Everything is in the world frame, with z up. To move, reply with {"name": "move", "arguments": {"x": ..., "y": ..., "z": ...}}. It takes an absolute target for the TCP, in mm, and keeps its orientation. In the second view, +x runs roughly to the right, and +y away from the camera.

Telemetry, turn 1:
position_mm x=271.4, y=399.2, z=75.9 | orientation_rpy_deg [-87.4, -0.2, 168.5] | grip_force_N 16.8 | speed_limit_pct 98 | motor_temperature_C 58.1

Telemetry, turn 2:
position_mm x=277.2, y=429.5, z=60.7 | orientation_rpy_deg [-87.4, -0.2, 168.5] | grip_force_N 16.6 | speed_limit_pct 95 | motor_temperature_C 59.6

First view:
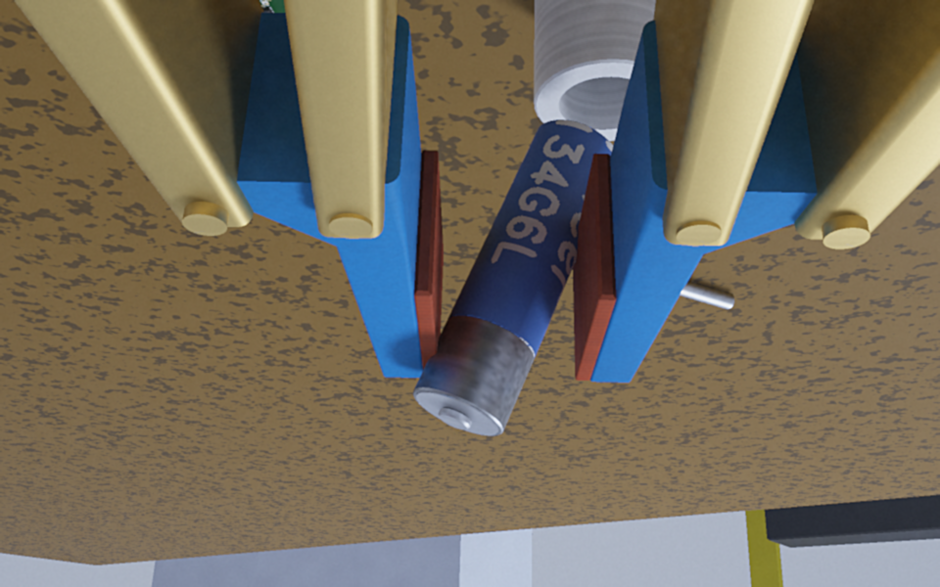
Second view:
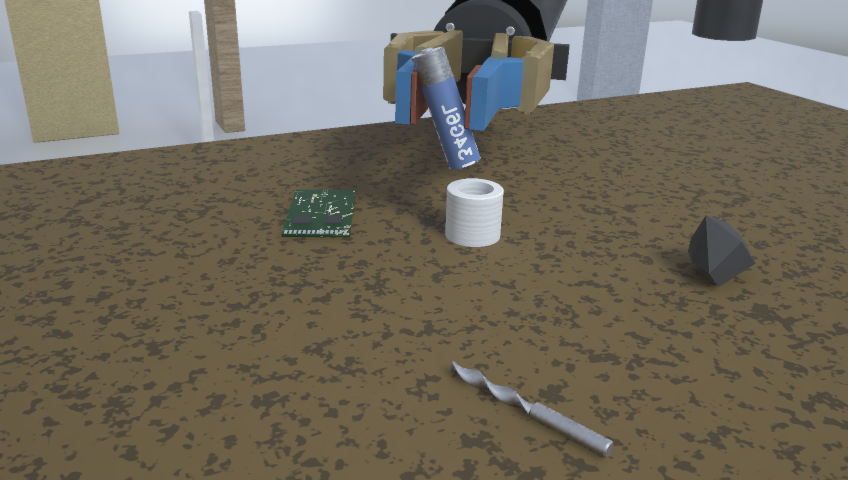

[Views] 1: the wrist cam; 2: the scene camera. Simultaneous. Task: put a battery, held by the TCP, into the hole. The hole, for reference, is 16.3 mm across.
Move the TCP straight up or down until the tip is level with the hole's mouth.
{"name": "move", "arguments": {"x": 277.2, "y": 429.5, "z": 50.8}}
